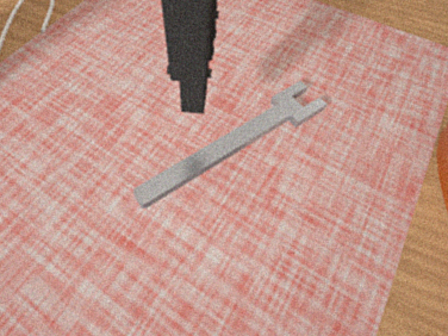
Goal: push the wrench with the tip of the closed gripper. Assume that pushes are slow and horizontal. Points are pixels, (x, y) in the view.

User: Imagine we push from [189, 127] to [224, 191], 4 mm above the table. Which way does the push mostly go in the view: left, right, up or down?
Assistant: down

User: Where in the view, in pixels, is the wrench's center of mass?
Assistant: [241, 137]

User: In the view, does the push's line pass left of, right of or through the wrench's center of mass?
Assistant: Left of it

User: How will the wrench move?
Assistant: It slides, and turns counterclockwise by about 30° (seen from above).
